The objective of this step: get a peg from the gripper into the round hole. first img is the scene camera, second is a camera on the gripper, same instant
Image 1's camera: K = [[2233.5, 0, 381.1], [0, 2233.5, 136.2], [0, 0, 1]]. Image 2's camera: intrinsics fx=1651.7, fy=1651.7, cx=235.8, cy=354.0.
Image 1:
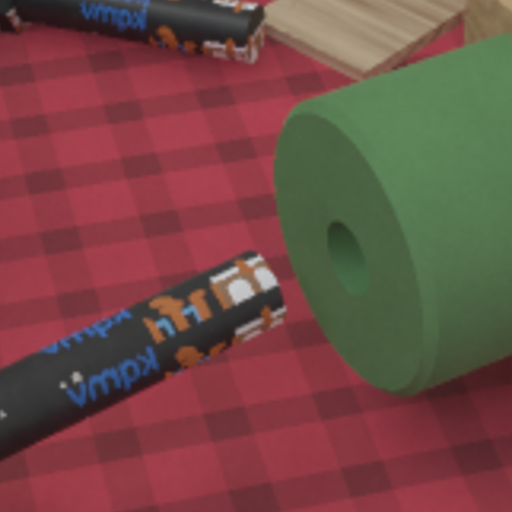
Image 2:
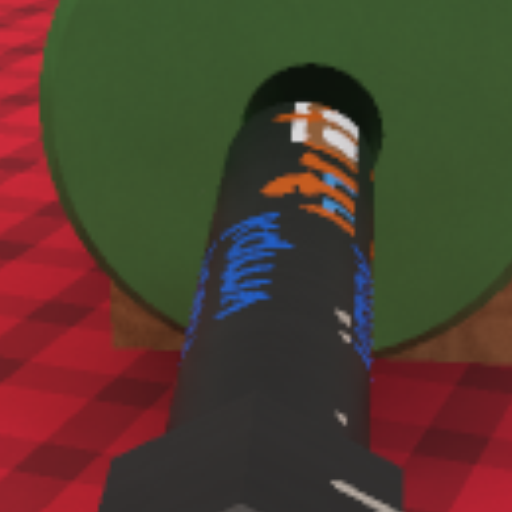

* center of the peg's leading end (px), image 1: (264, 286)
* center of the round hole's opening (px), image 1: (347, 259)
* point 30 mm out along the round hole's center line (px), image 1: (186, 320)
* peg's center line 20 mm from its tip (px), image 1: (157, 338)
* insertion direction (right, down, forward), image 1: [0.85, -0.30, 0.42]
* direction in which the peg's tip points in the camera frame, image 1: [0.84, -0.39, 0.39]
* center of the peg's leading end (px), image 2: (299, 173)
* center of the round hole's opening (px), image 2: (311, 134)
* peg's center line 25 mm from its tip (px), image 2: (283, 303)
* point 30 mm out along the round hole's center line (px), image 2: (287, 236)
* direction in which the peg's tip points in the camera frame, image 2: [0.08, -0.48, 0.87]
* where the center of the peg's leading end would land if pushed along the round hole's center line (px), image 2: (310, 125)
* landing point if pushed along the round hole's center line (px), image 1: (347, 255)

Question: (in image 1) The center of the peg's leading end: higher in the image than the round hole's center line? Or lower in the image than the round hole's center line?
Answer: higher

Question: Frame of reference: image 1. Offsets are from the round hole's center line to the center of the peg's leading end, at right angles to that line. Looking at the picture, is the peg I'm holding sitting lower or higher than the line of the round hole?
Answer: higher

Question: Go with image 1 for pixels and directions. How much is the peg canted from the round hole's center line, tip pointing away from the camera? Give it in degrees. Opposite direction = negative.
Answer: -3

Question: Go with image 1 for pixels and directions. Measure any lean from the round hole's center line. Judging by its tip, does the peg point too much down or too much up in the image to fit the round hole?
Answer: up

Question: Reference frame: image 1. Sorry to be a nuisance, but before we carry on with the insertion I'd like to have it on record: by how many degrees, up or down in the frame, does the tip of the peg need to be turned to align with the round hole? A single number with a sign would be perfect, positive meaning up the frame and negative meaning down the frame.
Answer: -5°

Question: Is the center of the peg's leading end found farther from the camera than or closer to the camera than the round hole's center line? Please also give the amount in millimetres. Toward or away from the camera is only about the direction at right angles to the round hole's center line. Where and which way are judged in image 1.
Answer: 0.5 mm closer

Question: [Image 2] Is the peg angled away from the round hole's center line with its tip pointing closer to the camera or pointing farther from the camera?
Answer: closer

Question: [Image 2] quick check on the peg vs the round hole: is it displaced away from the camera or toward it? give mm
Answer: toward the camera, 0.8 mm

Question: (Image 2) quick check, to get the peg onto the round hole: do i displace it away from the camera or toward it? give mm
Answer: away from the camera, 0.8 mm
